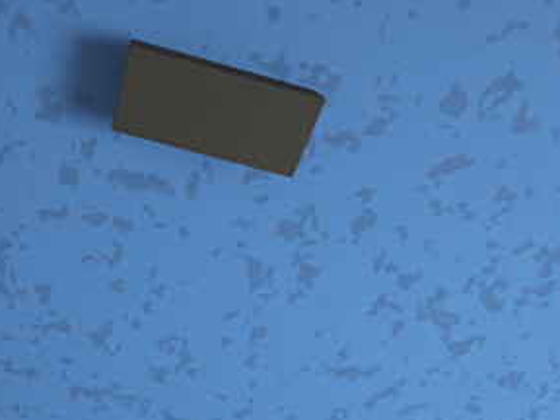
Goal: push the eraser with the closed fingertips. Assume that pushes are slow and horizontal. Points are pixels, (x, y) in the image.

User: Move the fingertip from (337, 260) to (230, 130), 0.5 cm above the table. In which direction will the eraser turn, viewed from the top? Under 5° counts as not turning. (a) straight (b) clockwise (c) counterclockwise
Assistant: c
